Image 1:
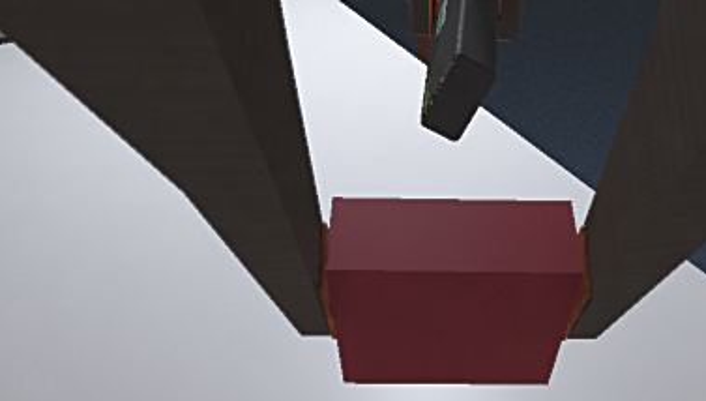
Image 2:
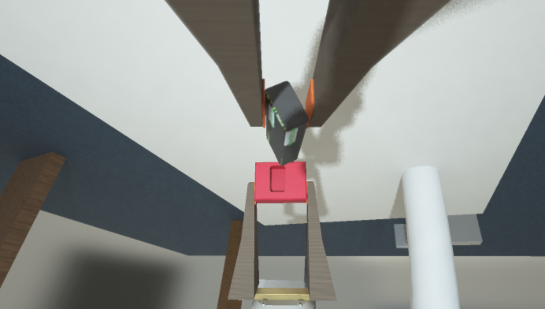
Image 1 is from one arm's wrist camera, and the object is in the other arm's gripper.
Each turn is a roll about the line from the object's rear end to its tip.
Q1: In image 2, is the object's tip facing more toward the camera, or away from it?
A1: Away

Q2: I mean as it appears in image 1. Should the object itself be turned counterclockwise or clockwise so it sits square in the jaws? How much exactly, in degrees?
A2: Counterclockwise, 25 degrees

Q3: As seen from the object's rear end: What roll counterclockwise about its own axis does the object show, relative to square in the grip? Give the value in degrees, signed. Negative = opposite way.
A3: 25
